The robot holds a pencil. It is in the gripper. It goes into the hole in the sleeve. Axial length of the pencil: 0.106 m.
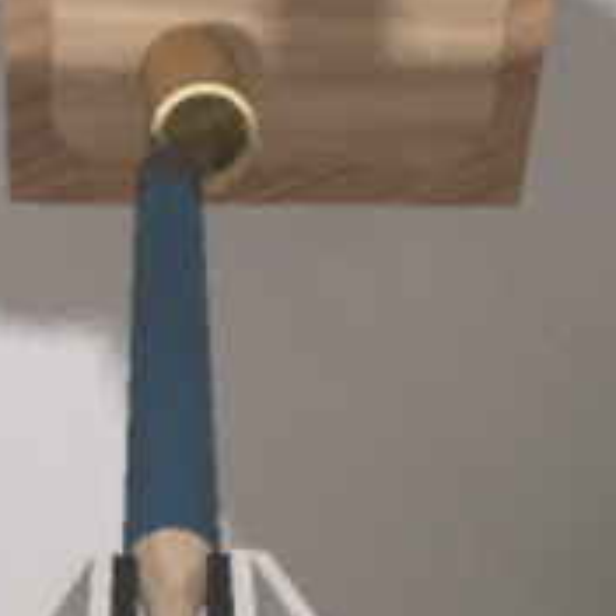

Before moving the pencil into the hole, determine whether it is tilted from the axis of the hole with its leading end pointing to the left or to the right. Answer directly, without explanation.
right
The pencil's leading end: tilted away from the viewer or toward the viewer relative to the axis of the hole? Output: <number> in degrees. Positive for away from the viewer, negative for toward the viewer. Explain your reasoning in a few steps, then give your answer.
If it were straight, the pencil would be seen about 18° from end-on
It's seen about 24° from end-on
Its back end leans 24 - 18 = 6° away from the viewer, so its leading end points toward the viewer
So: -6
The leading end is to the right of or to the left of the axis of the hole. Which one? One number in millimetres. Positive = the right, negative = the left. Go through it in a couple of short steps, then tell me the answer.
Leading end at (168, 174), hole at (204, 138)
Gap along the axis ≈ 7.2 mm
Pushed straight in, it lands at (166, 159)
Its miss has a component of 42.0 px to the left
Scale that way ≈ 6.79 px/mm
Offset = 42.0 / 6.79 = 6.2 mm
So: -6.2
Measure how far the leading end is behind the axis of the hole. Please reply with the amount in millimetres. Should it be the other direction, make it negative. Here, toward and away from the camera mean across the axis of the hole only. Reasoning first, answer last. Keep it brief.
Leading end at (168, 174), hole at (204, 138)
Gap along the axis ≈ 7.2 mm
Pushed straight in, it lands at (166, 159)
Its miss has a component of 11.6 px away from the viewer
Scale that way ≈ 6.62 px/mm
Offset = 11.6 / 6.62 = 1.8 mm
So: 1.8
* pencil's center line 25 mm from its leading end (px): (169, 255)
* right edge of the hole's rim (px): (244, 129)
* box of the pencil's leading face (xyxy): [143, 150, 194, 198]
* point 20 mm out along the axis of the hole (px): (215, 182)
